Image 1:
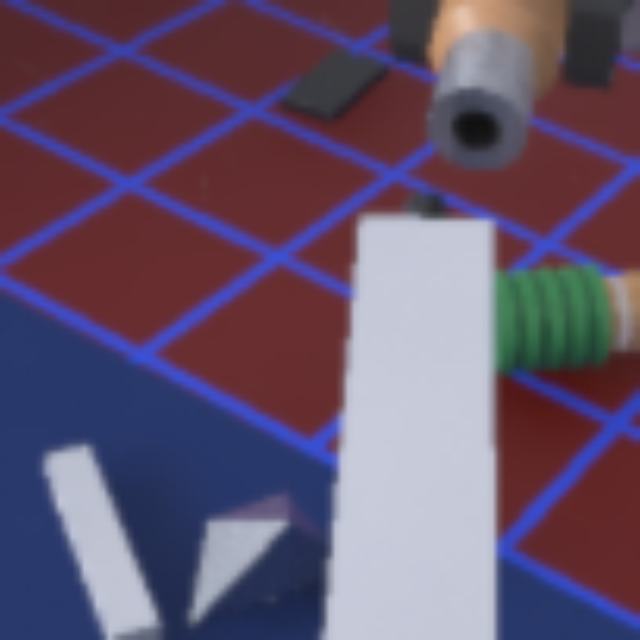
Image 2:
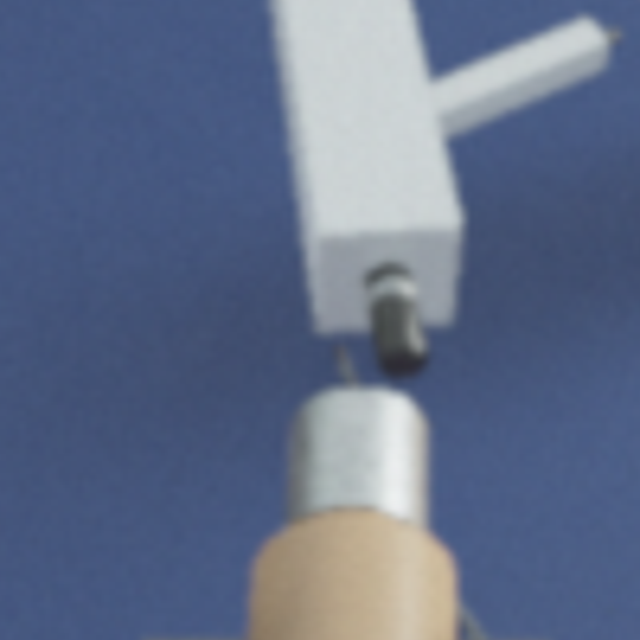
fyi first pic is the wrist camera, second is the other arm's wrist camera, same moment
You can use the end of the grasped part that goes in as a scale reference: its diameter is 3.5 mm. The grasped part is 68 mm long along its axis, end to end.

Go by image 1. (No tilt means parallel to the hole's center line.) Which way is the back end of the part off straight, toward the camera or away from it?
Toward the camera, by 3.9°.
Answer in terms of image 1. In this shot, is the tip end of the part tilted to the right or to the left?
It's tilted to the left.
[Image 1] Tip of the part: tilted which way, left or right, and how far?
7.9° to the left
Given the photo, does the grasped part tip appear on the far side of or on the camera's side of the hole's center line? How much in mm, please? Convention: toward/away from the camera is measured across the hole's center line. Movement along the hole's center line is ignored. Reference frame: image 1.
Far side, 3 mm
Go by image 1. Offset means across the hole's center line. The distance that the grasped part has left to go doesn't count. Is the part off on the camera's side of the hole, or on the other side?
the other side
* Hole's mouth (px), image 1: (476, 130)
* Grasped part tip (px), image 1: (426, 207)
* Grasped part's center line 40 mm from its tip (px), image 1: (412, 599)
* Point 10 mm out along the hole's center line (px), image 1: (458, 205)
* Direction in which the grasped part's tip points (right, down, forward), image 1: [-0.03, -0.68, 0.73]
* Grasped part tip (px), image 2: (403, 363)
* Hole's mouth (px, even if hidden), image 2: (358, 434)
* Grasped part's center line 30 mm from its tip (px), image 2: (351, 80)
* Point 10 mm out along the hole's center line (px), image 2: (362, 321)
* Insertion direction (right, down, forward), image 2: [0.04, 0.68, -0.73]
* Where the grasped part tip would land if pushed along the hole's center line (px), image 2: (402, 457)
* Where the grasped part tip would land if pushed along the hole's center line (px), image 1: (442, 146)
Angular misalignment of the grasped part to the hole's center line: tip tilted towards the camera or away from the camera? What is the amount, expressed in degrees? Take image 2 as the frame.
Away, 2.7 deg
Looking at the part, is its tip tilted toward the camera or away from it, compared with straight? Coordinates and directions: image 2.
away
